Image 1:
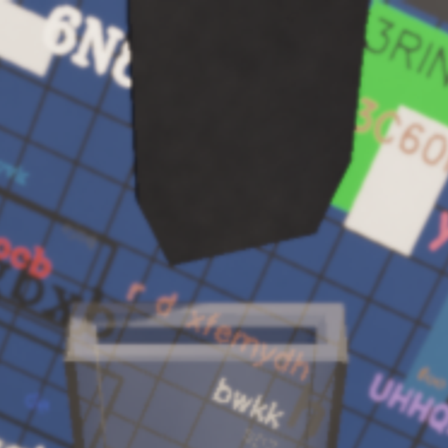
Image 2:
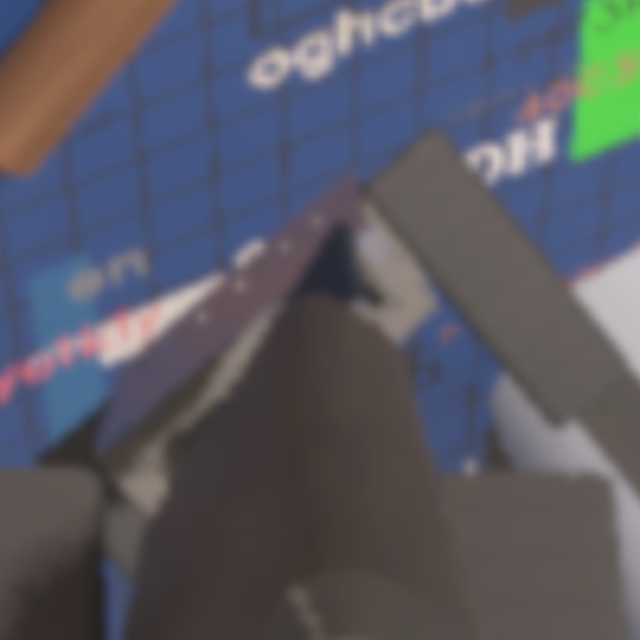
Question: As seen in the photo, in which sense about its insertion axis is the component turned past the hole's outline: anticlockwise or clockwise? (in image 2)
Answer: anticlockwise
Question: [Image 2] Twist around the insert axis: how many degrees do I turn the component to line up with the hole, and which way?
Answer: 19°, clockwise
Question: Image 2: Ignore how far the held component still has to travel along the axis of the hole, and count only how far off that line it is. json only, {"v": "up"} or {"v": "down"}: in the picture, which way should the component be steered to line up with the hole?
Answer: {"v": "down"}
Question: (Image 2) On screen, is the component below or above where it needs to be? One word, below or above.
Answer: above
